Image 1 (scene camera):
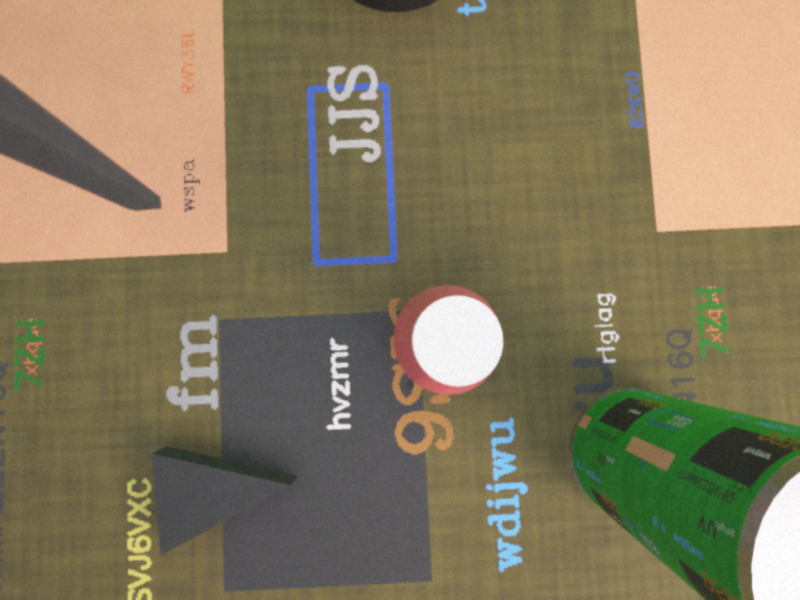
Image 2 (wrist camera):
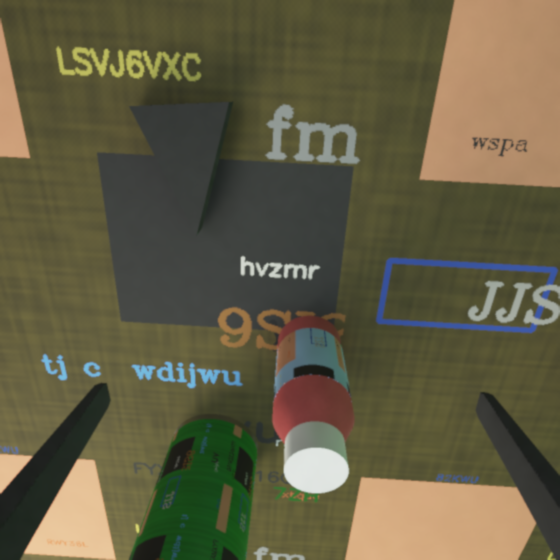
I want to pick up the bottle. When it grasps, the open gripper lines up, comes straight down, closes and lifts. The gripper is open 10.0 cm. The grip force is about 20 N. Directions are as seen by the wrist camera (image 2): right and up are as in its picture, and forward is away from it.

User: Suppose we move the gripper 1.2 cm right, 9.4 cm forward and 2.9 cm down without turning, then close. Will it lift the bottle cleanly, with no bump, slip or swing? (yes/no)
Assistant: yes

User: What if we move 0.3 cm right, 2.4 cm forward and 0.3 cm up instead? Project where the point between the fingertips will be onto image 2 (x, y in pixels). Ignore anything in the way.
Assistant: (296, 366)

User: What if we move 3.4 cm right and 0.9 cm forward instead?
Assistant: (404, 387)

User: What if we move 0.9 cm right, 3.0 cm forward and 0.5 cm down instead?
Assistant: (313, 384)

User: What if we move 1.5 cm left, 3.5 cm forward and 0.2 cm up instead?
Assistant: (246, 363)

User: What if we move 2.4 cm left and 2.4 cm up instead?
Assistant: (201, 309)

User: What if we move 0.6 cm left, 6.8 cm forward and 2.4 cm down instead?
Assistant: (271, 403)

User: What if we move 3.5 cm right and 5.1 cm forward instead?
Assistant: (374, 358)
